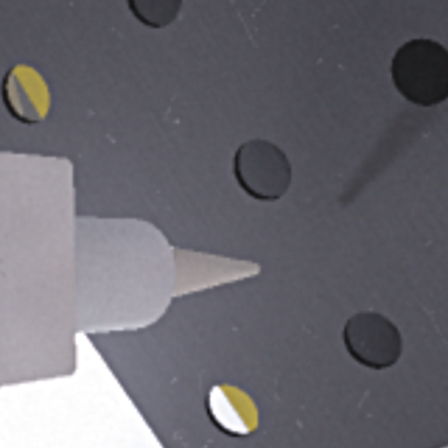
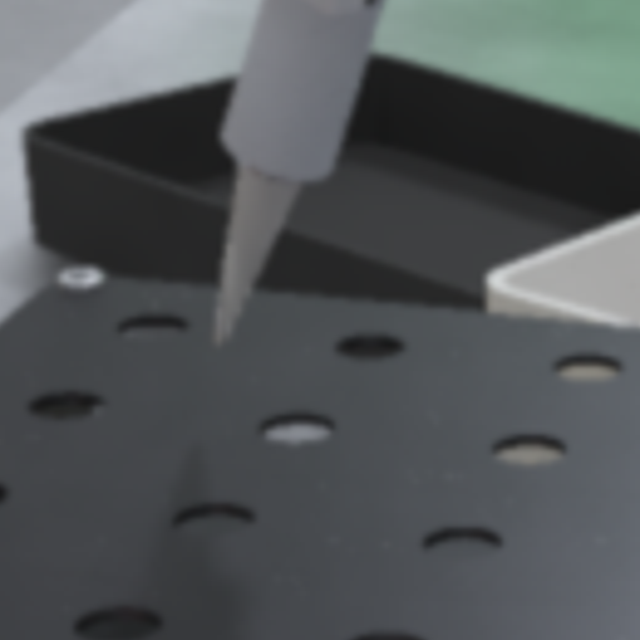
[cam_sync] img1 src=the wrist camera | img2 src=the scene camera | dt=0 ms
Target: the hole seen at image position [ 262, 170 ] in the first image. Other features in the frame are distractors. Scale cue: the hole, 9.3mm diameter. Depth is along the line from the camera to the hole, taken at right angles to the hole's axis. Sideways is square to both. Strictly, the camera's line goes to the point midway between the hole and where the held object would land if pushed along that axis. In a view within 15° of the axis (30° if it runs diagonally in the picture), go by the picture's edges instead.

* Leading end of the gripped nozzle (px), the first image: (255, 268)
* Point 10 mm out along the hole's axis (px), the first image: (230, 193)
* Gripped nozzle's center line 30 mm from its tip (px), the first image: (126, 273)
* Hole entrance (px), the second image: (297, 427)
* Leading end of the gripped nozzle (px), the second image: (219, 341)
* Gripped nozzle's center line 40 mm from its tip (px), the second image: (301, 71)
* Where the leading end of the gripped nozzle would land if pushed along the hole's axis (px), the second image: (224, 407)
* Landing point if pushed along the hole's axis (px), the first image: (281, 245)
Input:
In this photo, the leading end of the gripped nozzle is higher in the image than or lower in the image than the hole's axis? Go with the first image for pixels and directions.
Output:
Lower
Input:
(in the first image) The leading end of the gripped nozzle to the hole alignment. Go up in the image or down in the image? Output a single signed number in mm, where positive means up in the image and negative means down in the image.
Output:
+10.2
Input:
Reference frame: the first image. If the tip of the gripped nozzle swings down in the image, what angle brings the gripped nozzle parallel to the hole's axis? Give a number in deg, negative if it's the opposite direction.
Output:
-20
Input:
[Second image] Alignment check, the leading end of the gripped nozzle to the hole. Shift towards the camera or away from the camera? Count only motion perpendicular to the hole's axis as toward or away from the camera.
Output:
Towards
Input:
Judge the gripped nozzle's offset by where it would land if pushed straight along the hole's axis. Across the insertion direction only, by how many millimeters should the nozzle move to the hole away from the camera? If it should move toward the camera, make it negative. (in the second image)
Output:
-7.7 mm
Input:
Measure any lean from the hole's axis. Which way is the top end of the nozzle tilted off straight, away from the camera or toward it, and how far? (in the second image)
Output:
Toward the camera, 14 degrees
